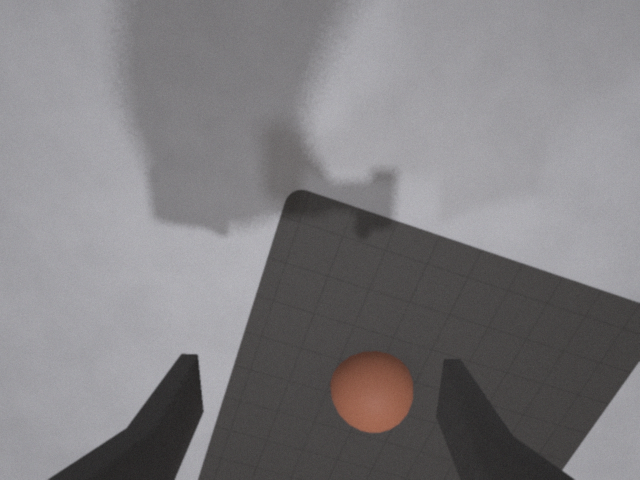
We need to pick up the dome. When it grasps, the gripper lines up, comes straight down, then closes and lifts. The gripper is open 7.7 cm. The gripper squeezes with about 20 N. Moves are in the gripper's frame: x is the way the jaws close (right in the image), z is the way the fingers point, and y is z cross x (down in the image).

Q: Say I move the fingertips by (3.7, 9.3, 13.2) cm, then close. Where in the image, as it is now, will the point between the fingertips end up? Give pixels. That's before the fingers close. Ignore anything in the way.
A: (370, 370)

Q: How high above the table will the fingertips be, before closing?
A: 0.5 cm

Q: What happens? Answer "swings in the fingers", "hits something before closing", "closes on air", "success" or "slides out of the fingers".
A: success

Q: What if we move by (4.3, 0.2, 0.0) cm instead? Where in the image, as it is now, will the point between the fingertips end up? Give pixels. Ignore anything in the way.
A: (453, 395)

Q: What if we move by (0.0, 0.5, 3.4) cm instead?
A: (320, 341)
